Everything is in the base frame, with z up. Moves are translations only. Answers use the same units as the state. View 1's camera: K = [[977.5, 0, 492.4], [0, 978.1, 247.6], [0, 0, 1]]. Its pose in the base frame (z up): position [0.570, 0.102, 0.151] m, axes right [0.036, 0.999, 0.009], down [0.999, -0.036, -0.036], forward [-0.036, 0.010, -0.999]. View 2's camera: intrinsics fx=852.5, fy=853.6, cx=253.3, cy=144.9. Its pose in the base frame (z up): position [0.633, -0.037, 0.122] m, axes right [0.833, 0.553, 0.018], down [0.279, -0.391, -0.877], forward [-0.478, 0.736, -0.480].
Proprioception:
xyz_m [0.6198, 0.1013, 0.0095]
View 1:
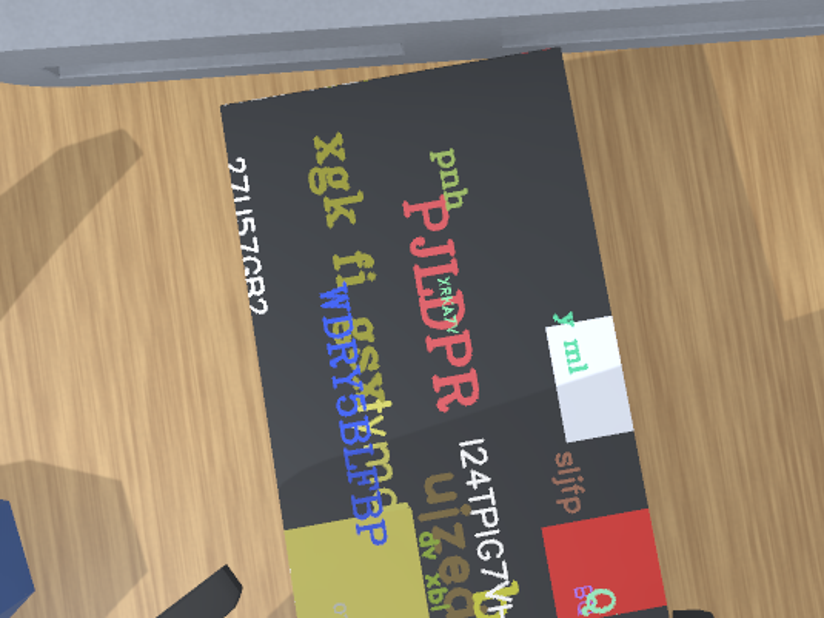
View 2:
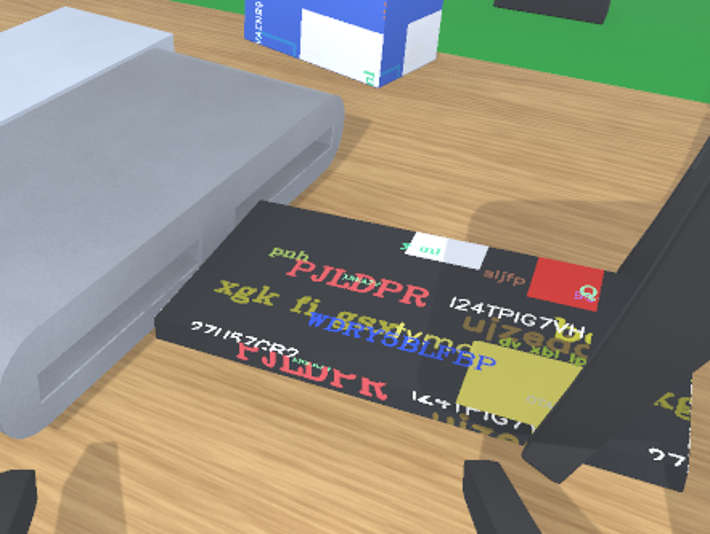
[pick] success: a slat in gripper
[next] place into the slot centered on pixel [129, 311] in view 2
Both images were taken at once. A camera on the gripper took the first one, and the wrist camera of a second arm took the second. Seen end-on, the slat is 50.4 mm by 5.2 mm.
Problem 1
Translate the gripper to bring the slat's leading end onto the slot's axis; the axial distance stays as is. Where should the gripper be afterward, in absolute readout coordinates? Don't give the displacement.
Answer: [0.6206, 0.0771, 0.0101]
